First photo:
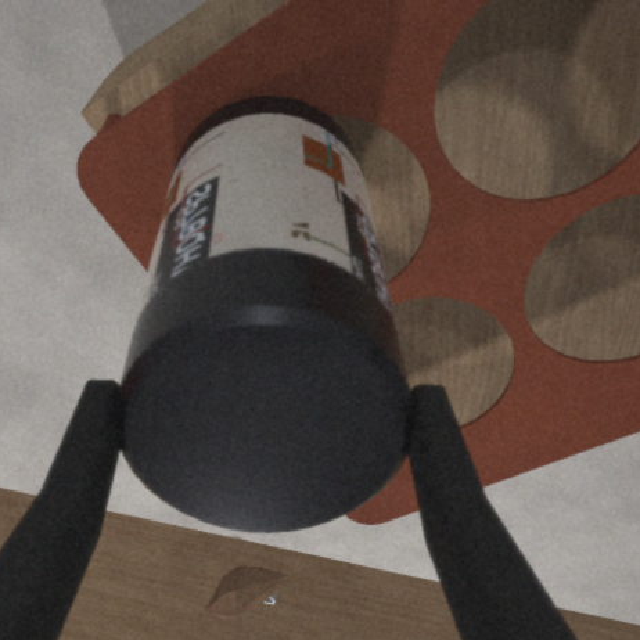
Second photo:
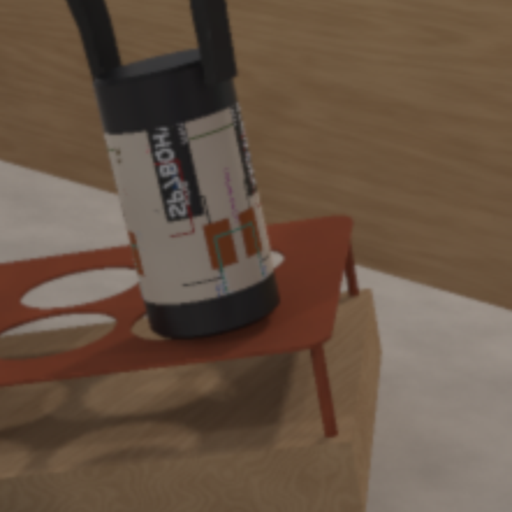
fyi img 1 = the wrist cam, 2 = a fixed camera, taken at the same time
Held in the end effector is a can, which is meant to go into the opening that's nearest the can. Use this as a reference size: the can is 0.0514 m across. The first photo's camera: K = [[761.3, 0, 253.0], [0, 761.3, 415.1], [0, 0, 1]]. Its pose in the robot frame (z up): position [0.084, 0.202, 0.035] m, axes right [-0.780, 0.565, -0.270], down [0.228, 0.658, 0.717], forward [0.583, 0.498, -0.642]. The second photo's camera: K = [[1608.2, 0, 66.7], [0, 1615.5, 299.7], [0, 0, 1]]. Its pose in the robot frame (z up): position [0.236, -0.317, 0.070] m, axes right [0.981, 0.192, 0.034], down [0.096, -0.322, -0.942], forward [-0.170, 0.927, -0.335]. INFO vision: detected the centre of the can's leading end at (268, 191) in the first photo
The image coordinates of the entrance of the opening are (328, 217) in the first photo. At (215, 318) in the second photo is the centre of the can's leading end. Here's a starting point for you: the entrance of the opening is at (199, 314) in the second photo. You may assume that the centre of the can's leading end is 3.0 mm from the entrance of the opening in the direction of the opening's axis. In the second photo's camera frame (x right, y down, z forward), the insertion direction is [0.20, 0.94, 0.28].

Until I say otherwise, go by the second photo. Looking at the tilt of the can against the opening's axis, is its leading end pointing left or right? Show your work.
Leading end at (215, 318)
50 mm back along its center line: (187, 193)
If it were straight, that would be at (192, 193)
The difference has a component of 4.3 px left
At about 2.66 px/mm, that's 4.3 / 2.66 = 1.6 mm
Its tail end leans asin(1.6 / 50) = 2° that way, so its leading end points right
Answer: Right
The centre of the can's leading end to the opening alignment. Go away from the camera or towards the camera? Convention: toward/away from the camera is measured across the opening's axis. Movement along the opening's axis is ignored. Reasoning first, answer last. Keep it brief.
The second photo: leading end at (215, 318), opening at (199, 314)
The first photo: leading end at (268, 191), opening at (328, 217)
Let g be the gap along the axis, d the offset away from the second photo's camera, and s the offset to the right in the second photo
s ≈ 6.1 mm
In the second photo it looks -2.5 mm out along the axis: 0.95 g + 0.3 d = -2.5
In the first photo it looks -16.1 mm across the axis (right is positive): 0.64 d - 0.77 s = -16.1
Solving: g = 3.0 mm, d = -17.8 mm
Answer: Away
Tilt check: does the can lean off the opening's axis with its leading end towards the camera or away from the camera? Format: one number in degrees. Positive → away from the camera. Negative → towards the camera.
-2
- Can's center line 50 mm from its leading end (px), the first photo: (266, 287)
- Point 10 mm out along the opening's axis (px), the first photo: (328, 234)
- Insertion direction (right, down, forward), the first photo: [0.07, -0.64, 0.76]
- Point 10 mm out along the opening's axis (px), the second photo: (194, 290)
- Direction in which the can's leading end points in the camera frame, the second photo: [0.23, 0.94, 0.24]
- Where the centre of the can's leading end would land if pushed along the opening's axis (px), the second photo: (217, 325)
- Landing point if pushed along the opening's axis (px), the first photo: (268, 186)
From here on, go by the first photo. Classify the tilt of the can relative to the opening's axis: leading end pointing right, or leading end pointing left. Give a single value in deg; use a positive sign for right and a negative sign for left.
-3
